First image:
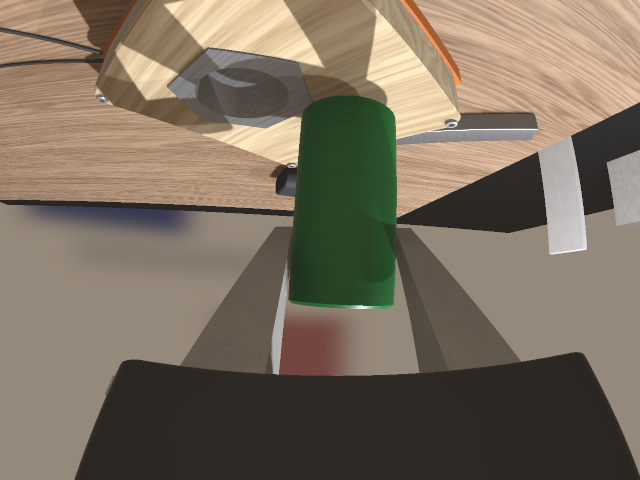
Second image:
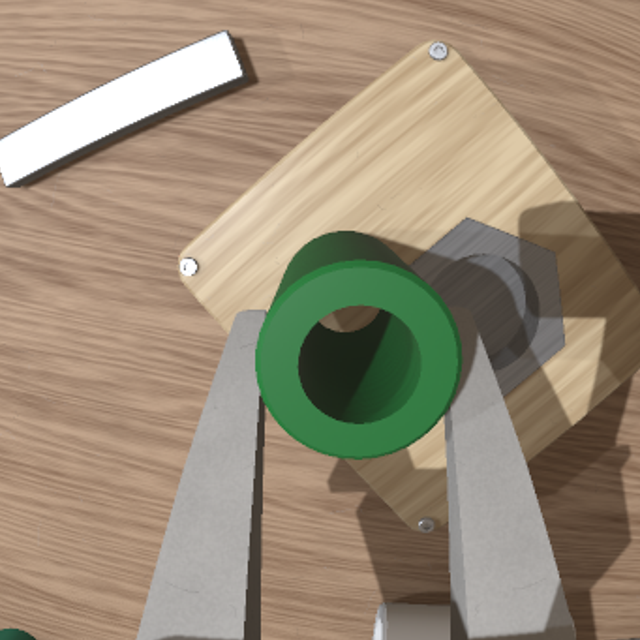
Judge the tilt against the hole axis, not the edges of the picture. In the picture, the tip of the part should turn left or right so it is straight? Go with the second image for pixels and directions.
right

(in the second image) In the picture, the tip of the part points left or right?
left

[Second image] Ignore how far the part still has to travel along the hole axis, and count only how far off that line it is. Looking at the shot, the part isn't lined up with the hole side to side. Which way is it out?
Left

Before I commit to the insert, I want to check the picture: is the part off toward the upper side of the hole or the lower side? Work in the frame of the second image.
It's off toward the upper side in the picture.
